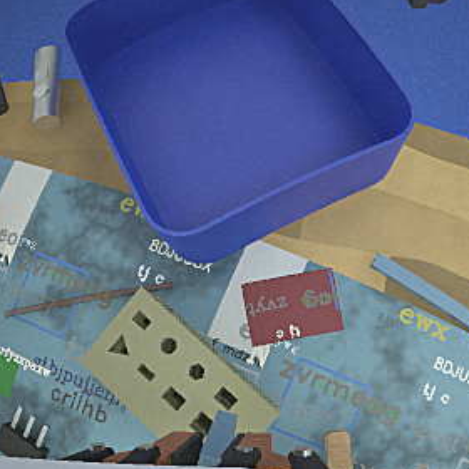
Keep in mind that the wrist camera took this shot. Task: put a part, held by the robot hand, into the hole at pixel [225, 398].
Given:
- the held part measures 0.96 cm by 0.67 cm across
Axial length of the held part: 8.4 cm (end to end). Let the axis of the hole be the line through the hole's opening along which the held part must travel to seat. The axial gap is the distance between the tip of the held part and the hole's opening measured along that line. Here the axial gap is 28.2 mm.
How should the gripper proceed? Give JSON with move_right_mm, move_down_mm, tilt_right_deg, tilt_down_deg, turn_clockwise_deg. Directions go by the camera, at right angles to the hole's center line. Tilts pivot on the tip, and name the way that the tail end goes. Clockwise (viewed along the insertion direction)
{"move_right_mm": -3.7, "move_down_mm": -7.8, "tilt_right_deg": -5, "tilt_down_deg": -4, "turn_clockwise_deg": 26}

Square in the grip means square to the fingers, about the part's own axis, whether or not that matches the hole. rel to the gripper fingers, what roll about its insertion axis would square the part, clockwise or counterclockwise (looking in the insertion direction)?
counterclockwise

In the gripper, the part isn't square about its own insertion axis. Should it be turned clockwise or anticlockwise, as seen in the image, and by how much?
anticlockwise, 16°
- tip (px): (226, 418)
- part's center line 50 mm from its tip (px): (219, 442)
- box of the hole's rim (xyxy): [213, 386, 238, 411]
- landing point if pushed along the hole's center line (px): (232, 413)
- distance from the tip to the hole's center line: 9 mm
